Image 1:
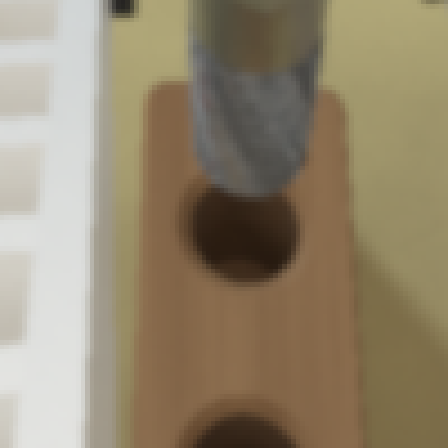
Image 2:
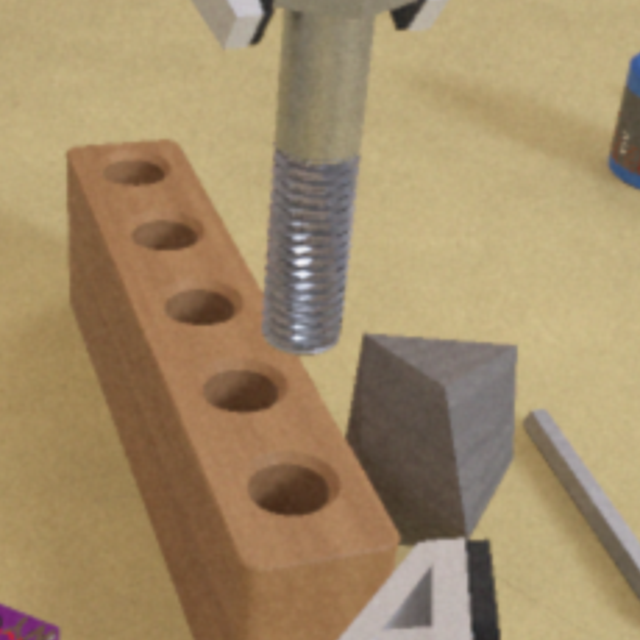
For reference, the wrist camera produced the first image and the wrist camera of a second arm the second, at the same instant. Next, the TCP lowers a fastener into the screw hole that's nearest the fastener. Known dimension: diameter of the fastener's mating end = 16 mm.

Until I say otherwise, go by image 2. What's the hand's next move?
It's lined up and straight, so push it straight in.
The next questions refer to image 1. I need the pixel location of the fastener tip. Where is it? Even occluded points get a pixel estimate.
[250, 142]
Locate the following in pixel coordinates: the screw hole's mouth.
[244, 224]
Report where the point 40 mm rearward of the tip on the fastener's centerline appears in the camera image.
[256, 13]
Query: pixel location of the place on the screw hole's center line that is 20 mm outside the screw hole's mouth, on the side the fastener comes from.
[246, 180]
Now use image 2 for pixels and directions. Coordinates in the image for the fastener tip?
[300, 335]
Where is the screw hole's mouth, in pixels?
[289, 482]
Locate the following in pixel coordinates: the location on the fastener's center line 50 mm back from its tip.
[322, 95]
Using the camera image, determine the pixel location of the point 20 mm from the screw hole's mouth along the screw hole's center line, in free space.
[296, 405]
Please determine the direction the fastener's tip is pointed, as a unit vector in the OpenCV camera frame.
[-0.08, 0.80, 0.60]
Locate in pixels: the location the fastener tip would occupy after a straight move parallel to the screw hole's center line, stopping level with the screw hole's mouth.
[287, 480]
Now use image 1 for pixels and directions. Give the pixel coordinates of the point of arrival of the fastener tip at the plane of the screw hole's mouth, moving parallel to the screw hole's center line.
[246, 228]
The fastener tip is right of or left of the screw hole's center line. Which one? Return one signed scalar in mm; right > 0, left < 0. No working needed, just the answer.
0.3
